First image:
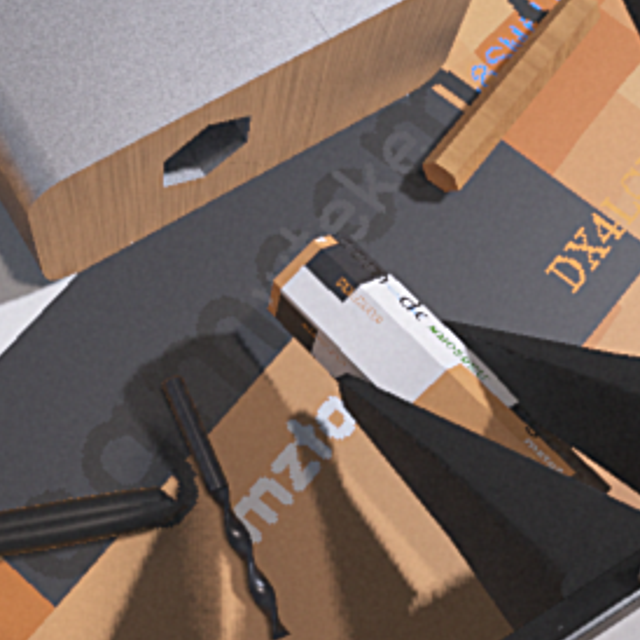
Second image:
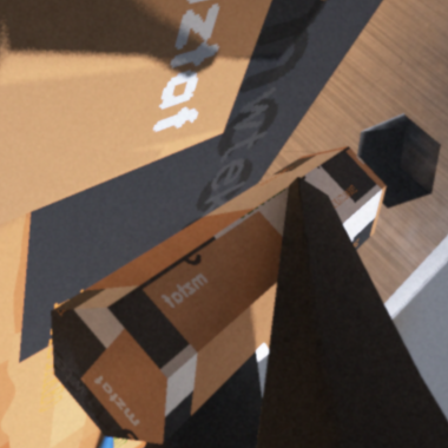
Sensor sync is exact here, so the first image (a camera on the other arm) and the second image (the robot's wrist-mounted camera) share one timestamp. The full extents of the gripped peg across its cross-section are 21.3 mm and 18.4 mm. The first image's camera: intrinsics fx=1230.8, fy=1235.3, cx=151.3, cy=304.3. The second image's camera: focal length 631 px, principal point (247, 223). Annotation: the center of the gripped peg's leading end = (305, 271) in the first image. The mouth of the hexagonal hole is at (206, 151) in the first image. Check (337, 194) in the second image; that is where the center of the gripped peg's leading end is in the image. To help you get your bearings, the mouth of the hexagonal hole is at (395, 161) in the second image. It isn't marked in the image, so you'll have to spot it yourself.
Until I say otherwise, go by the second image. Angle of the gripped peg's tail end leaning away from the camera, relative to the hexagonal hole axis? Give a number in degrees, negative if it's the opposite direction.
3

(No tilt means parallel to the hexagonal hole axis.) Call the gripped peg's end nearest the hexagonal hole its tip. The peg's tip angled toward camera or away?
toward

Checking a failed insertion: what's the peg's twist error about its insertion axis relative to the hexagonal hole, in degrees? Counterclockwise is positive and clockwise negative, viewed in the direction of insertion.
-9°

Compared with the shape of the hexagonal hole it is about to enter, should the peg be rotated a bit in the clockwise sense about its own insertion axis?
No

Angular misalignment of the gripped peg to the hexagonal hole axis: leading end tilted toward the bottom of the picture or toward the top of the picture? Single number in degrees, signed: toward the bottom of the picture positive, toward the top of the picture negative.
-12

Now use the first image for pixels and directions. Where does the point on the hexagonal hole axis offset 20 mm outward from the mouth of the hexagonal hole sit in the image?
(258, 230)

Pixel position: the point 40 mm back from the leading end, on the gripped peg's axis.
(454, 418)

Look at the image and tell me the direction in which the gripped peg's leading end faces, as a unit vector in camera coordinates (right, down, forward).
[-0.63, -0.68, 0.39]

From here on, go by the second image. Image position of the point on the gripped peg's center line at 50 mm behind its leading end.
(189, 310)

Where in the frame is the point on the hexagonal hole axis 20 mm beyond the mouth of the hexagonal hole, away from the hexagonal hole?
(362, 169)

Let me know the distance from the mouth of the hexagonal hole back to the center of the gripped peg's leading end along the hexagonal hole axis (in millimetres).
33 mm

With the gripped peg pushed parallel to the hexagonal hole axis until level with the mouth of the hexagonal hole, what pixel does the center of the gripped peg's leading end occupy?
(396, 177)

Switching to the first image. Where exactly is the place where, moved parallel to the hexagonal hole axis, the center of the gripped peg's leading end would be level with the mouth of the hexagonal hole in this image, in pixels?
(218, 139)

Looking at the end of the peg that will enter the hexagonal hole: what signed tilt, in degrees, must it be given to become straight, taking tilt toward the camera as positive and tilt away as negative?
5°

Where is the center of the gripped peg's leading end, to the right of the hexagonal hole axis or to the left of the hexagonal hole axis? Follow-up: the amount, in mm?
Right, 3 mm

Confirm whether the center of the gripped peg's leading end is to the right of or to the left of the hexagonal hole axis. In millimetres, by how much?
Right, 3 mm
